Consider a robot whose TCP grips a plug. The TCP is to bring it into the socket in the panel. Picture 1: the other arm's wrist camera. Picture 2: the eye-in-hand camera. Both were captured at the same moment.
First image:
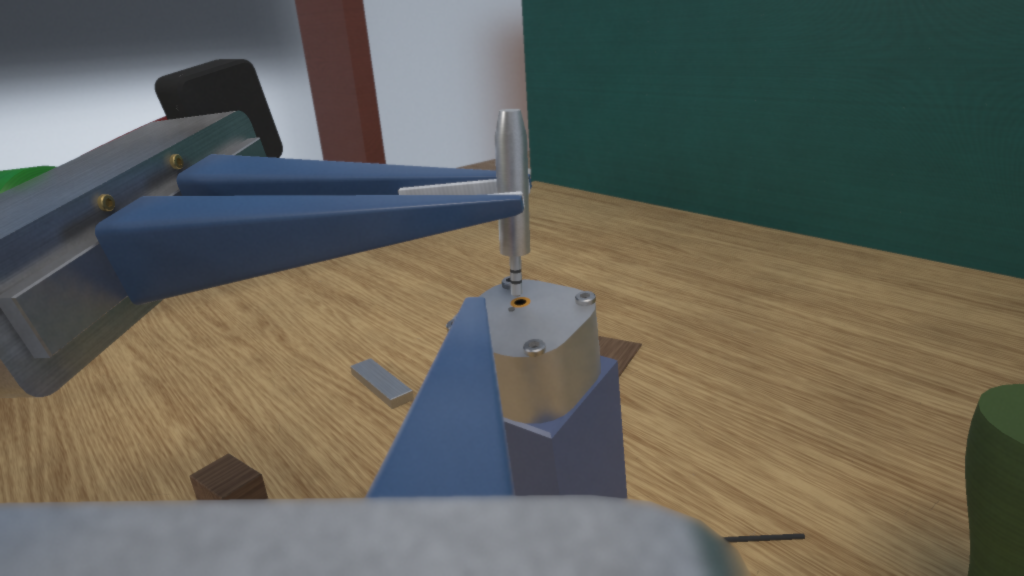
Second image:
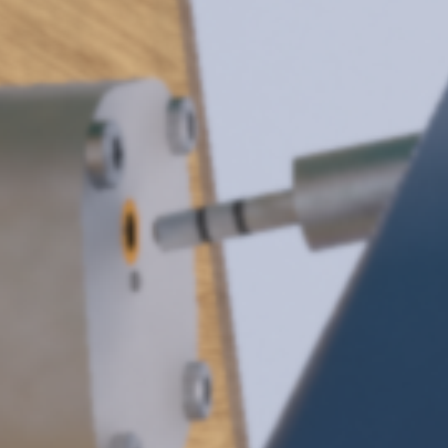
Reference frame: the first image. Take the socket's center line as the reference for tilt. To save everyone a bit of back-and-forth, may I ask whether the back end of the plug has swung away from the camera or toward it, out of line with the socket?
Away
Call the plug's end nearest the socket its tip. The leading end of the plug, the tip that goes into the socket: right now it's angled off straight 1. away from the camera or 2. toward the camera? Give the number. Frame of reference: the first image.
2
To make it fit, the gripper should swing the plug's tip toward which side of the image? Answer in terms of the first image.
Right
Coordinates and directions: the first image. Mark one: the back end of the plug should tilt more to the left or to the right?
left
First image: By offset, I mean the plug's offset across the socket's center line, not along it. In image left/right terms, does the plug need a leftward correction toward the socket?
No
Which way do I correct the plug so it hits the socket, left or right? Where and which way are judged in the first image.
right
